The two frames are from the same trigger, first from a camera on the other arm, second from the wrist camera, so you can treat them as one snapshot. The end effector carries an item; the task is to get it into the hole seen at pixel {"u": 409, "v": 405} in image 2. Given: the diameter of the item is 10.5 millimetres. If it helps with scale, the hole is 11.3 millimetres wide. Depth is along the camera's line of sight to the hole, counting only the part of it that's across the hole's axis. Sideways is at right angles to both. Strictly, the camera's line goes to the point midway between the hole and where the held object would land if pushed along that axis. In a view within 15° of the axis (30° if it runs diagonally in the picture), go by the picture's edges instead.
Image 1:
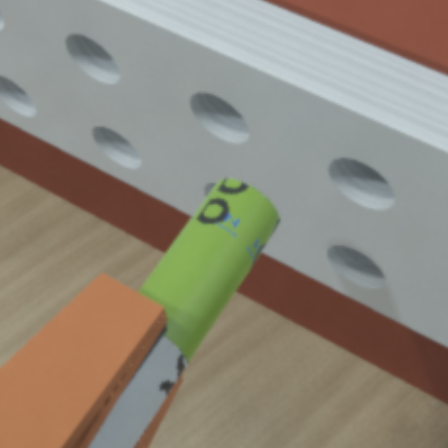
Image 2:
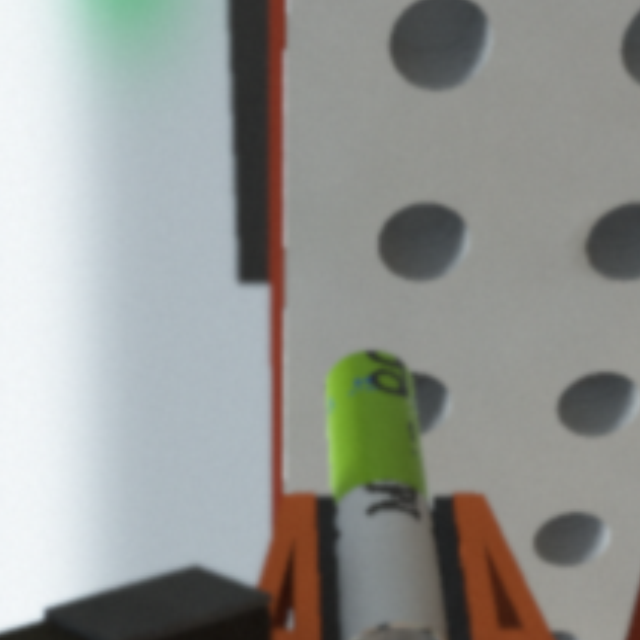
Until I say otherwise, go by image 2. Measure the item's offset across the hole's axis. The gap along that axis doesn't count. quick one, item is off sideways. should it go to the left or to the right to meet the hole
to the right
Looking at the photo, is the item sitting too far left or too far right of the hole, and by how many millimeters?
Too far left, 4.9 mm
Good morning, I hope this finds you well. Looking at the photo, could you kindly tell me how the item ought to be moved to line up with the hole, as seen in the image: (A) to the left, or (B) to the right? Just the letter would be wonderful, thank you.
B
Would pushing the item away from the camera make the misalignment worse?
No
